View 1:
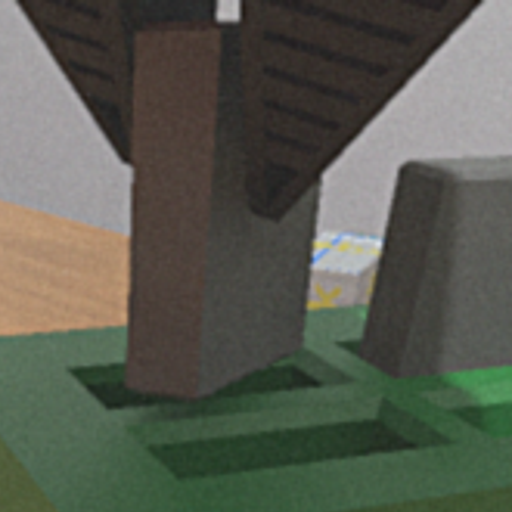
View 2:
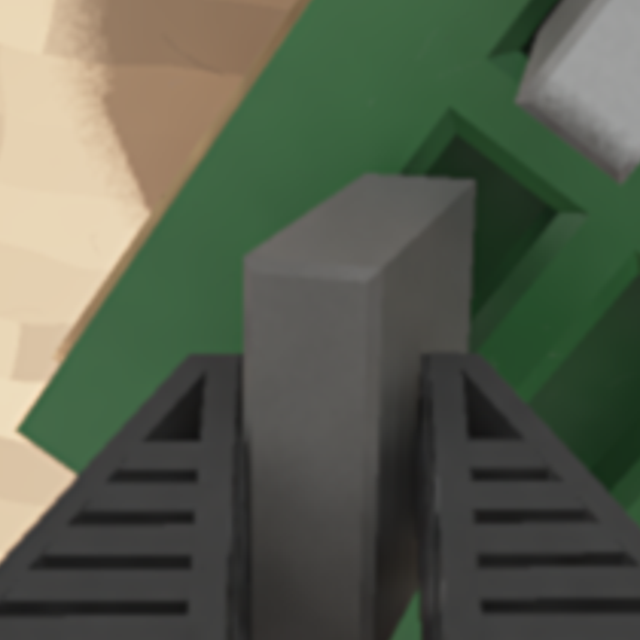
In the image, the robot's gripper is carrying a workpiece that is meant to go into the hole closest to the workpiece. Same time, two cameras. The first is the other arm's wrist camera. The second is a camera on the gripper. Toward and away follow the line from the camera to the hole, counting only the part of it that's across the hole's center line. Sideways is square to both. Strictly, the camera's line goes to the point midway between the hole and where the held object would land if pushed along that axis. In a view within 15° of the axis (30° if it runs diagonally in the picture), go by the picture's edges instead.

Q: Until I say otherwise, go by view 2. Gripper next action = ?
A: Swing the workpiece's back end 6° to the right, pivoting on its leading end. Turn it 35° clockwise, as seen from its back end. Shift the workpiece 0.26 cm to the left and 0.13 cm nearer to the camera. Then guide it straight in.

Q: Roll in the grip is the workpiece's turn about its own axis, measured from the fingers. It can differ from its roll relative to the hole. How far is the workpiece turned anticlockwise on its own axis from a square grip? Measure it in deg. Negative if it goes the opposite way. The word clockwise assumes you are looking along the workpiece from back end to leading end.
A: -1
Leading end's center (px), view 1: [218, 372]
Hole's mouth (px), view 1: [211, 375]
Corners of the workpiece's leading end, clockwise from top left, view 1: [134, 393], [240, 347], [293, 354], [193, 402]
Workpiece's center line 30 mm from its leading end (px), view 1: [238, 111]
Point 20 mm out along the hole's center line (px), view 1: [232, 216]
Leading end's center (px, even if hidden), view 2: [416, 343]
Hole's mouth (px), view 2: [397, 316]
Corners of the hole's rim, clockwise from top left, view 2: [453, 137], [558, 218], [346, 479], [248, 407]
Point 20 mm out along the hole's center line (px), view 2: [366, 388]
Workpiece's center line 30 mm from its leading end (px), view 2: [336, 441]
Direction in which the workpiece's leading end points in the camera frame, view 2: [0.24, -0.32, 0.92]
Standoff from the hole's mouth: 0.14 cm
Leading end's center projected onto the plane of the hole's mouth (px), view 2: [418, 338]
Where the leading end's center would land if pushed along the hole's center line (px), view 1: [217, 382]

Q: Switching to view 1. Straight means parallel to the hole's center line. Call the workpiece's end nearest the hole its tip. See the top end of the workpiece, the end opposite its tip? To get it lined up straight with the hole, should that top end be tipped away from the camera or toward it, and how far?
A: Toward the camera, 5 degrees.

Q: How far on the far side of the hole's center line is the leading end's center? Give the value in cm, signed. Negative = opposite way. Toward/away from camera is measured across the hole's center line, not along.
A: -0.28

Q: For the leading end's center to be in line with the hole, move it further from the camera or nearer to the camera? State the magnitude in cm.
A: Further, 0.28 cm
